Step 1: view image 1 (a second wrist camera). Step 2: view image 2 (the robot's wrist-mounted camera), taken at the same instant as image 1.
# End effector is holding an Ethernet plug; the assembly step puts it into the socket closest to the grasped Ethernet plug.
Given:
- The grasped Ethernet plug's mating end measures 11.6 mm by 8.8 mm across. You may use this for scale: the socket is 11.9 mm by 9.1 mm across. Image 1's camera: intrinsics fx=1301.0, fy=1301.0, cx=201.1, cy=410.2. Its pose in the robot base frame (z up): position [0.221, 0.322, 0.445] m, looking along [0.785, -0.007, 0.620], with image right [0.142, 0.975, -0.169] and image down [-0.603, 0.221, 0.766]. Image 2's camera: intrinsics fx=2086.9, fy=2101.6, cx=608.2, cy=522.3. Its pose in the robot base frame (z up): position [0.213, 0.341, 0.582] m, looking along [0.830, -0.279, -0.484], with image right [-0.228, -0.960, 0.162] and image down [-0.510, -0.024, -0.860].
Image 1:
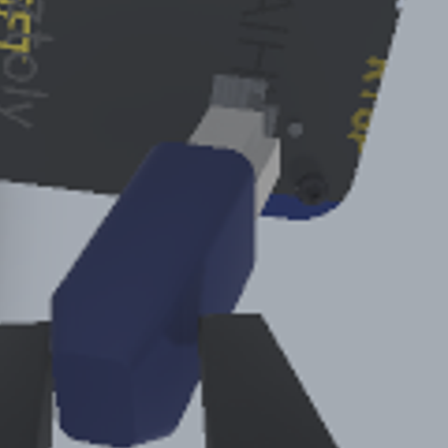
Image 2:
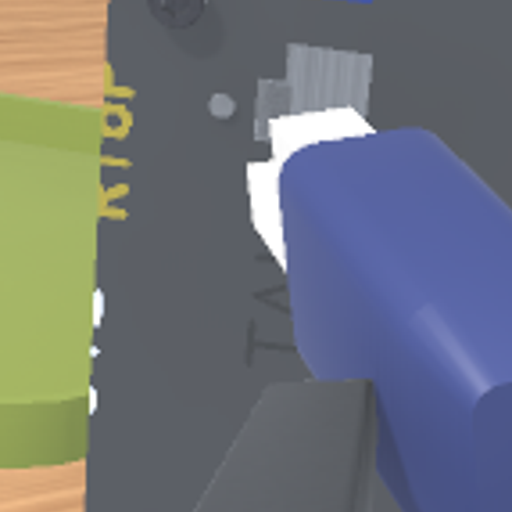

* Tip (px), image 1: (237, 150)
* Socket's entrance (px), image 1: (233, 119)
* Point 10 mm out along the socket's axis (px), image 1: (237, 155)
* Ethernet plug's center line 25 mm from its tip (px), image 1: (177, 255)
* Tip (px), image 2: (317, 183)
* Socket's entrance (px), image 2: (323, 118)
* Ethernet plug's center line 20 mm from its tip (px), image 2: (388, 272)
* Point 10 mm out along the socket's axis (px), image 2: (316, 160)
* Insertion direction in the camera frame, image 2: [-0.06, -0.50, 0.87]
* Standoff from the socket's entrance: 1.13 cm
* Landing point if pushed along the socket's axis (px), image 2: (325, 134)
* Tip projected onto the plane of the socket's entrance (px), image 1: (233, 109)
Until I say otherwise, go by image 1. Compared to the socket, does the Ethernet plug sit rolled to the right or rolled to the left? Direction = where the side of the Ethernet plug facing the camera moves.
Left
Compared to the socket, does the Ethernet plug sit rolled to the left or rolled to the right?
Left
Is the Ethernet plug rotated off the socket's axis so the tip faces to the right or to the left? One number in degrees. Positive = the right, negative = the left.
18
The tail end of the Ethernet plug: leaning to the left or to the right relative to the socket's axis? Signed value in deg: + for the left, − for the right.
18
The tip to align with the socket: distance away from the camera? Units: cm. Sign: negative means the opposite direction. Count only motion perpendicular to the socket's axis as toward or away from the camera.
0.14
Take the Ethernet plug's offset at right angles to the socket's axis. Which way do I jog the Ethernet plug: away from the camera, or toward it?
away
